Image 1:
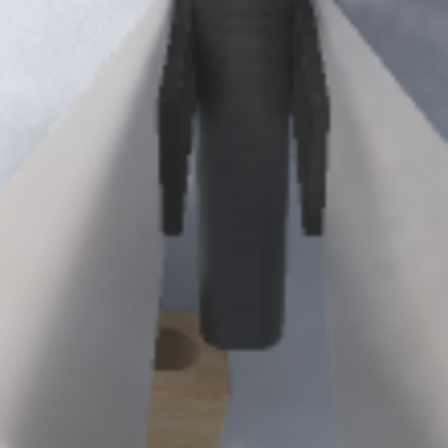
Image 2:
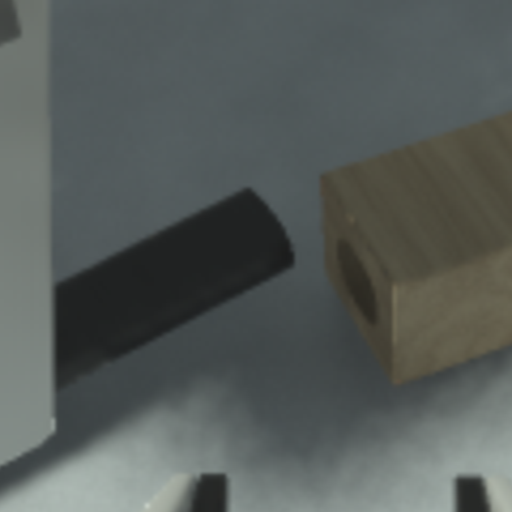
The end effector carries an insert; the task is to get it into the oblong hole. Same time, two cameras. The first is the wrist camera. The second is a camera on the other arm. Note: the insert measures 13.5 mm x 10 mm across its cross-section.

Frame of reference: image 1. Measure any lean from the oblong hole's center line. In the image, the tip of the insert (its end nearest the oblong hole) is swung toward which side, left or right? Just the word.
right

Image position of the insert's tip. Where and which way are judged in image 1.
(241, 330)

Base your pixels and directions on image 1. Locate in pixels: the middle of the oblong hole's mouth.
(156, 347)

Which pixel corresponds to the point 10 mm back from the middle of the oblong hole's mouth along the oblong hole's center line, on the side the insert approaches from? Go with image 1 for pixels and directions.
(163, 304)

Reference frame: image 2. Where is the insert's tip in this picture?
(268, 227)

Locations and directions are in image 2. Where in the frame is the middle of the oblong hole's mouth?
(357, 281)

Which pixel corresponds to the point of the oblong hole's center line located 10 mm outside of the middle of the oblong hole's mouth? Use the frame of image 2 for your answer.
(289, 304)

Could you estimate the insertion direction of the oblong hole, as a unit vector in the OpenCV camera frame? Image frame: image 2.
[0.91, -0.34, 0.23]

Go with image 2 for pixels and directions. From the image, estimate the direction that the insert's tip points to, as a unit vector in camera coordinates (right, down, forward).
[0.83, -0.47, 0.29]

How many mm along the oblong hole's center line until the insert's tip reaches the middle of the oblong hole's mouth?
7.6 mm

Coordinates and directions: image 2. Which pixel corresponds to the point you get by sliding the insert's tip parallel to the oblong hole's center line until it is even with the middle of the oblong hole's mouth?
(318, 211)

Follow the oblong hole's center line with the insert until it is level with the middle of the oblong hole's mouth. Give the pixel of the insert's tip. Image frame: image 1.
(234, 362)

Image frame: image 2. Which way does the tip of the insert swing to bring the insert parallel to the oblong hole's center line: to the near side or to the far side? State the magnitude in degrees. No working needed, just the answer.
5° to the near side

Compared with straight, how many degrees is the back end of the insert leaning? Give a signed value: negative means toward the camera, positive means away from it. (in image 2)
-5°
